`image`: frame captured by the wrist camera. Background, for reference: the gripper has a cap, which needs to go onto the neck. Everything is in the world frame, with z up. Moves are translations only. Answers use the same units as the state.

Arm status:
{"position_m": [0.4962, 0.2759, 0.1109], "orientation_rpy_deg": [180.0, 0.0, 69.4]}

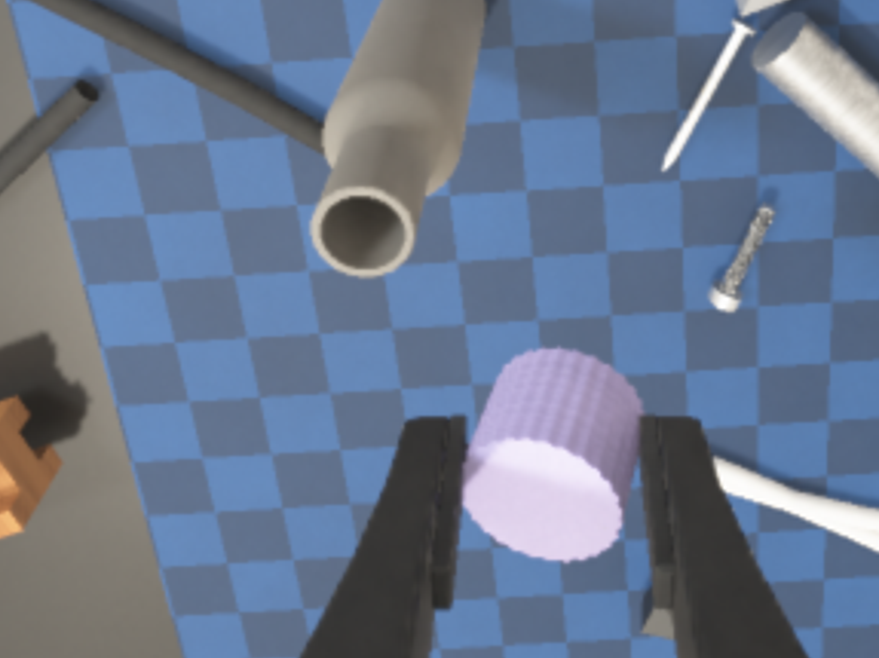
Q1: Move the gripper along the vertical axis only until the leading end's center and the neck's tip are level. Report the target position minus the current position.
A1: [0.0000, 0.0000, -0.0096]
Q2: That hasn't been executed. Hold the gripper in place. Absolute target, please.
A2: [0.4962, 0.2759, 0.1109]
